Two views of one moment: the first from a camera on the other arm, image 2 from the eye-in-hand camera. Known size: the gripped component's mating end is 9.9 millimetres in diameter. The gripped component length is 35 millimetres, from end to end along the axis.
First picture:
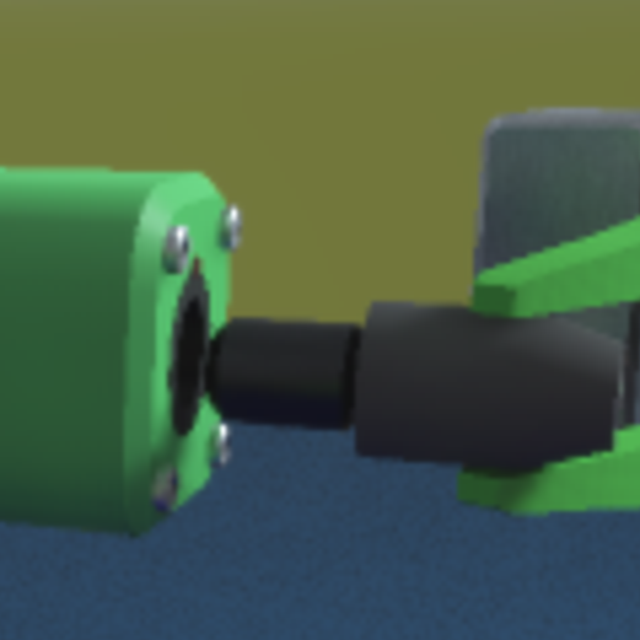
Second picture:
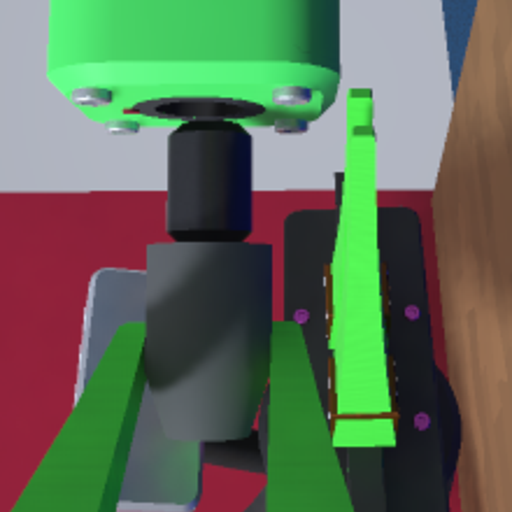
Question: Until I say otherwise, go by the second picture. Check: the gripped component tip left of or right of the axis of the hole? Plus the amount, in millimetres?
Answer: right, 1 mm
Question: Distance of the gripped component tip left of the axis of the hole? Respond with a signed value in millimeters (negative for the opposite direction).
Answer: -1
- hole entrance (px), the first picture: [189, 353]
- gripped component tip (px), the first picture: [213, 368]
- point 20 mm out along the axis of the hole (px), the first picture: [413, 368]
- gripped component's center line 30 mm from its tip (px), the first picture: [558, 392]
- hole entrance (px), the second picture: [199, 109]
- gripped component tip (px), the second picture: [210, 124]
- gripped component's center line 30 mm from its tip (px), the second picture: [208, 390]
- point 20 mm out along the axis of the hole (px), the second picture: [197, 280]
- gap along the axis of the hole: 2 mm
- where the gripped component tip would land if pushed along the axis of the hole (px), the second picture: [210, 107]
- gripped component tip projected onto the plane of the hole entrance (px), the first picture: [191, 366]
